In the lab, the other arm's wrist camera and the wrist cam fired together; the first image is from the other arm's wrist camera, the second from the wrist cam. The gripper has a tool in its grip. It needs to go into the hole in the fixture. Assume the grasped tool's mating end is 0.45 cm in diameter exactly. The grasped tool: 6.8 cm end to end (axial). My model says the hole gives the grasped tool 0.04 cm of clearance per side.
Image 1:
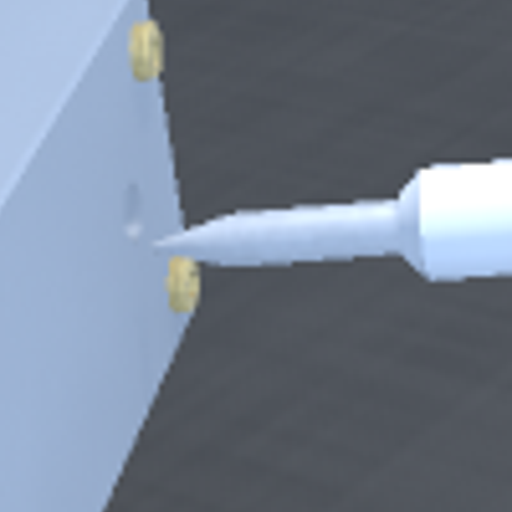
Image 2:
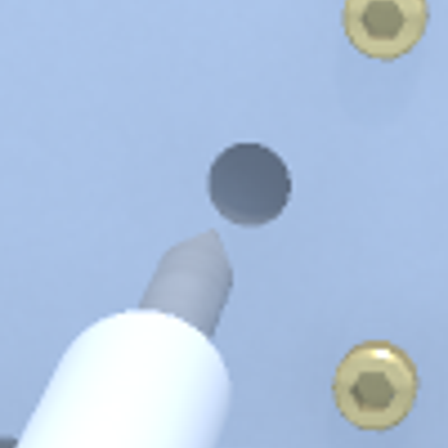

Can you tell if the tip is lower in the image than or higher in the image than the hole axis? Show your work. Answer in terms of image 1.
Tip at (152, 247), hole at (133, 211)
Gap along the axis ≈ 1.8 mm
Pushed straight in, it lands at (132, 248)
Its miss has a component of 36.6 px toward the bottom of the picture
Scale that way ≈ 11.81 px/mm
Offset = 36.6 / 11.81 = 3.1 mm
Final answer: lower
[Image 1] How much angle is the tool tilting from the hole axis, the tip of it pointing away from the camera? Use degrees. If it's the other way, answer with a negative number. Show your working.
If it were straight, the tool would be seen about 74° from end-on
It's seen about 79° from end-on
Its back end leans 79 - 74 = 5° further from the camera, so its tip points nearer to the camera
Final answer: -5
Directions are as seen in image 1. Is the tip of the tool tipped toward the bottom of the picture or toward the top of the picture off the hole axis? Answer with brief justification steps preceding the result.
Tip at (152, 247)
20 mm back along its center line: (386, 227)
If it were straight, that would be at (383, 237)
The difference has a component of 9.8 px toward the top of the picture
At about 11.89 px/mm, that's 9.8 / 11.89 = 0.8 mm
Its back end leans asin(0.8 / 20) = 2° that way, so its tip points toward the bottom of the picture
Final answer: down
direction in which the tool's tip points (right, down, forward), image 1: [-1.00, 0.08, 0.01]
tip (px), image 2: (212, 234)
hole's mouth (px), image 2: (249, 184)
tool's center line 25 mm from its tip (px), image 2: (135, 413)
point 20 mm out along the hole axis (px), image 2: (162, 312)
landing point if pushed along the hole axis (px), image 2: (220, 224)
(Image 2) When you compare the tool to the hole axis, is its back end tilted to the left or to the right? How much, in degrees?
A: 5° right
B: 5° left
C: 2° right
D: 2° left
A
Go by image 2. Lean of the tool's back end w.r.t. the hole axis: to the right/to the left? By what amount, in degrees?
right, 5°
